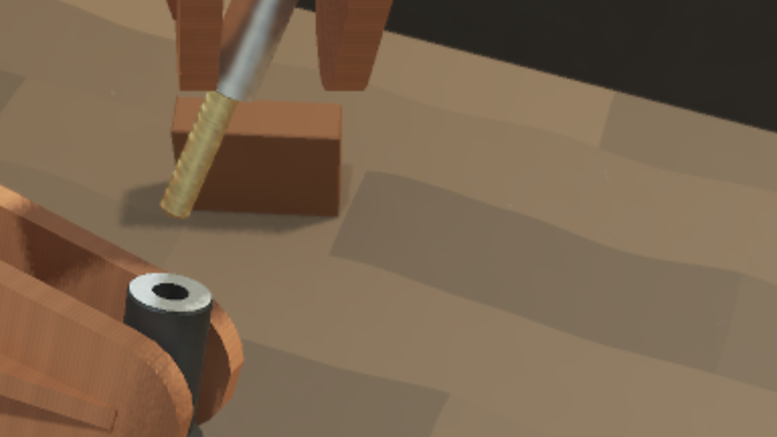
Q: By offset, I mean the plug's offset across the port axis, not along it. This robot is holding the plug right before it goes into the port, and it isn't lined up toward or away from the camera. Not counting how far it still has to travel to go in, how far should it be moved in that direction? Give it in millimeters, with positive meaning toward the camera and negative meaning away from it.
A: +14.4 mm
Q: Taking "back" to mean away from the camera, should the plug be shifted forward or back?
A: forward
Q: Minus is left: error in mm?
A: -1.0 mm
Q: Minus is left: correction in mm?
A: 1.0 mm
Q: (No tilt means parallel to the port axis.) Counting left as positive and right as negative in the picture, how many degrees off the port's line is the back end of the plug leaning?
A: -15°
